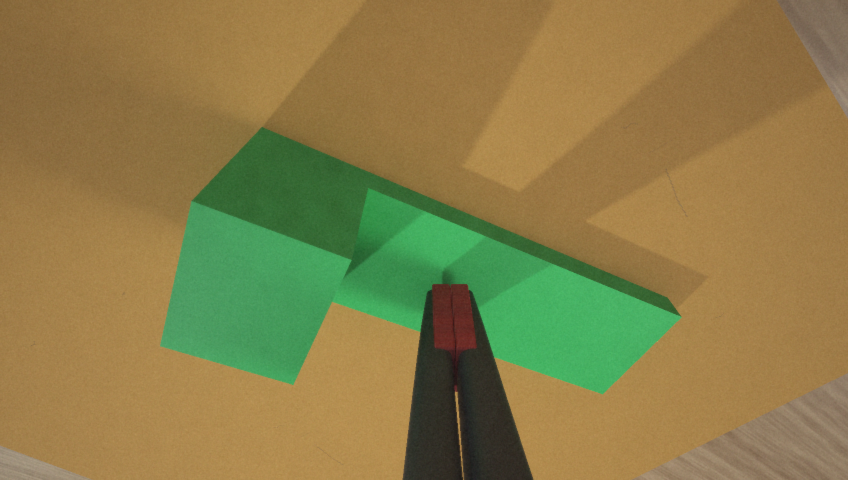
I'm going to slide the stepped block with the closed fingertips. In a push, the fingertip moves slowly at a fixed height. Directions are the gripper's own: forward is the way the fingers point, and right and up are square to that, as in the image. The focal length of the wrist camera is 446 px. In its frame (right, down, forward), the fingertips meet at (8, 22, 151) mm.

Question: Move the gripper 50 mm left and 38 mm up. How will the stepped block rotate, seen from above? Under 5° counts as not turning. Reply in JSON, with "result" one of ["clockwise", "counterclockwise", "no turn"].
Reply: {"result": "no turn"}
